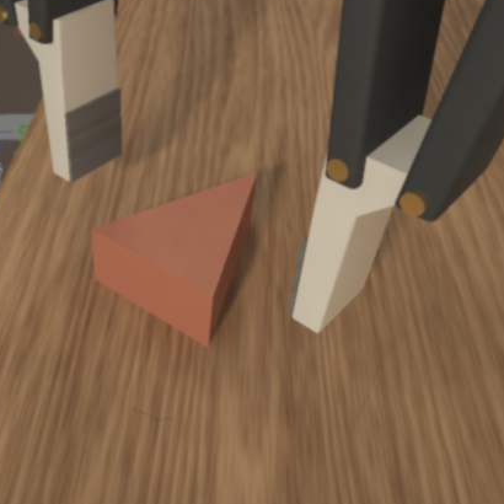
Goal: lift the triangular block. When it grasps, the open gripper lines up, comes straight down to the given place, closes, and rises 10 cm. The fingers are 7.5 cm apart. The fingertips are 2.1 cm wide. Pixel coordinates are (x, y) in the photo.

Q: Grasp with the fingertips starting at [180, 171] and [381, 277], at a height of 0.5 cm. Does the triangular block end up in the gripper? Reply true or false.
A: true
